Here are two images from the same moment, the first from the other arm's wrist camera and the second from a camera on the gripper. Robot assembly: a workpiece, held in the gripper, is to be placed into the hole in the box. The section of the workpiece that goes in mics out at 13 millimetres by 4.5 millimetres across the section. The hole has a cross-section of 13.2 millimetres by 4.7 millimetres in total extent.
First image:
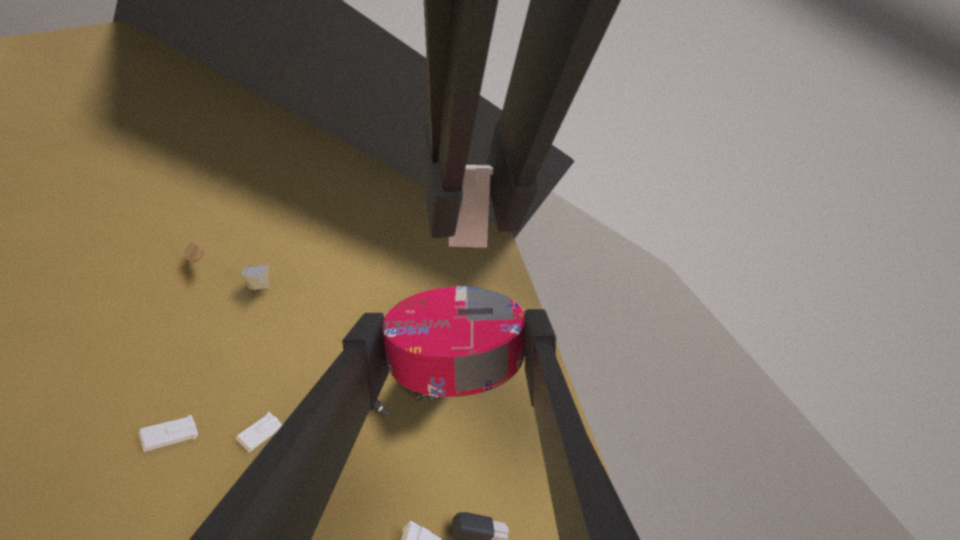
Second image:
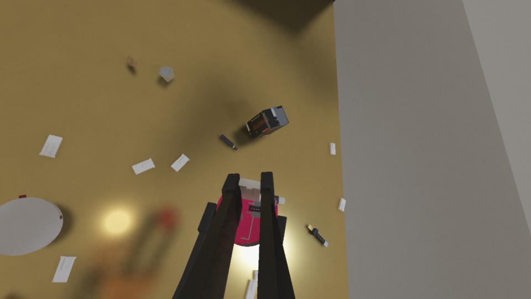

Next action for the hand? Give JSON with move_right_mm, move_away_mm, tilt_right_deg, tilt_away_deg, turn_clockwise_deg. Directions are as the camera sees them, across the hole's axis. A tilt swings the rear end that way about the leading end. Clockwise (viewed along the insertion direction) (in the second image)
{"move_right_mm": 1.3, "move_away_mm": -1.1, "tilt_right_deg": -3, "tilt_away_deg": 2, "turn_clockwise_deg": -2}
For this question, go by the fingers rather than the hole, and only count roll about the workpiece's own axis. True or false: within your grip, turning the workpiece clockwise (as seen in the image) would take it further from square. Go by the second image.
True
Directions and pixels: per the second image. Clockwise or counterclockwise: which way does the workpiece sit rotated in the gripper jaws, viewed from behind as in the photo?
Clockwise
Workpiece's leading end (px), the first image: (468, 245)
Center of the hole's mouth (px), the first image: (475, 311)
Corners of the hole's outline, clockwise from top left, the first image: (457, 309), (492, 307), (493, 313), (456, 315)
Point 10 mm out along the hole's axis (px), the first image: (474, 286)
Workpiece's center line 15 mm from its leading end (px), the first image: (469, 202)
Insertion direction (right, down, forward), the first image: [0.02, 0.92, 0.38]
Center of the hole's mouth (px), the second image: (256, 208)
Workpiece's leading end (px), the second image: (251, 197)
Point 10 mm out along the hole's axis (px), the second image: (255, 205)
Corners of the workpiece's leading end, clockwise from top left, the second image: (243, 192), (261, 196), (259, 202), (242, 198)
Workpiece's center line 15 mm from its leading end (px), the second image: (251, 190)
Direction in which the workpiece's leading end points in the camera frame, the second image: [-0.02, 0.50, 0.87]
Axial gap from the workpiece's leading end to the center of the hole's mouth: 25.7 mm
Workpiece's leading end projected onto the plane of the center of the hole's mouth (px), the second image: (254, 208)
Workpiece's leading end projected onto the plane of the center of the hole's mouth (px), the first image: (470, 311)
